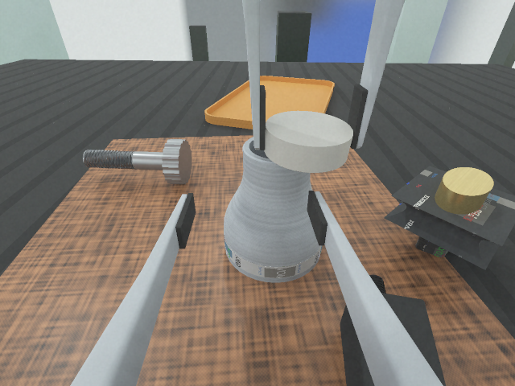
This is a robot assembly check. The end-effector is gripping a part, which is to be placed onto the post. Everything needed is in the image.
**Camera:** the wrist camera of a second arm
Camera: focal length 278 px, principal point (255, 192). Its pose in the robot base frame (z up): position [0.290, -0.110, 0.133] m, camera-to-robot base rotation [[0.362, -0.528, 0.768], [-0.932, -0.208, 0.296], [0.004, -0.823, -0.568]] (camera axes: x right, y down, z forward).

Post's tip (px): (277, 146)
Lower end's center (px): (304, 151)
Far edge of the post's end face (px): (280, 133)
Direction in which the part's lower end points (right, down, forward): [-0.04, 0.80, 0.60]
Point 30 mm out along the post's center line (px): (280, 86)
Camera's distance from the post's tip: 14.8 cm
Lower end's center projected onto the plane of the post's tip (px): (304, 153)
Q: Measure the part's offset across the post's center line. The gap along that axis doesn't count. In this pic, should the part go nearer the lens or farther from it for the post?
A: Farther
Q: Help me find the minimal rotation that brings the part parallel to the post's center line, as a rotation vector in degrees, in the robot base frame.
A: [-2, 1, 0]
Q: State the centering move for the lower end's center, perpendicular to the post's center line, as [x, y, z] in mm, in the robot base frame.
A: [2.9, 14.9, 0.0]
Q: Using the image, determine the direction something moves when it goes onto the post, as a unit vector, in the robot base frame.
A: [0.00, 0.00, -1.00]
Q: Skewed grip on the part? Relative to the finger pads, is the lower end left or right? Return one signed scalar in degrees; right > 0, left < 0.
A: -2
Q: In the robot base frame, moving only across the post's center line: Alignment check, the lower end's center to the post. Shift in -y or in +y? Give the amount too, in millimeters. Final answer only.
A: 14.9 mm +y
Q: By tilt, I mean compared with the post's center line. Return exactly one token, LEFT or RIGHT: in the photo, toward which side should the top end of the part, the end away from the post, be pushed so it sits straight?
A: LEFT
